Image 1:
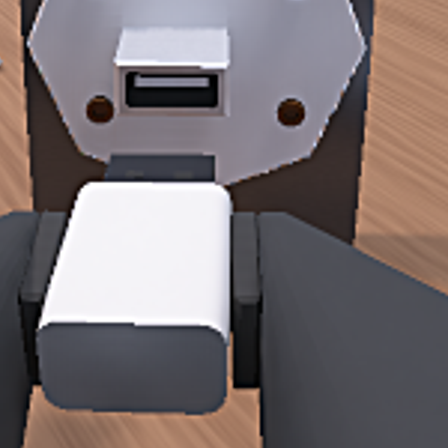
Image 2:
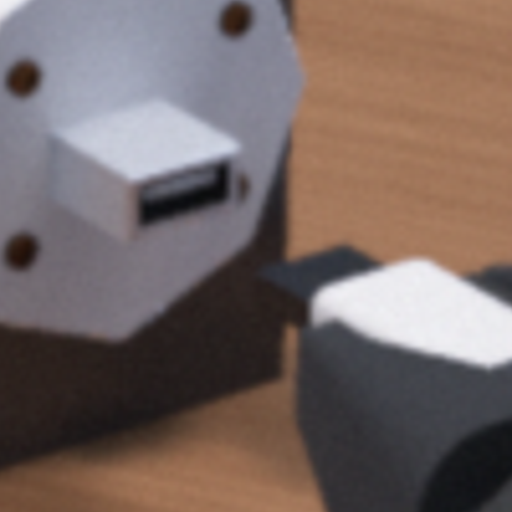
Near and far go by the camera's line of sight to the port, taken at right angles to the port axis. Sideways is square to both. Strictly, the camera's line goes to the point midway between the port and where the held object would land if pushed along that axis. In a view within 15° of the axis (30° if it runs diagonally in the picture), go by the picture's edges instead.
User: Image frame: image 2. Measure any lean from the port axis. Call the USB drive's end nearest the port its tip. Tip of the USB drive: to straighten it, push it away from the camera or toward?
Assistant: Toward
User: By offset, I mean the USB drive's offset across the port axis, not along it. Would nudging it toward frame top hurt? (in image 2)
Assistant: No
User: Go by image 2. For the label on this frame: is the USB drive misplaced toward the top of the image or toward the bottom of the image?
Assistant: Bottom
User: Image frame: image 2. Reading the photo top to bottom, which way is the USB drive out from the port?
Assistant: Toward the bottom
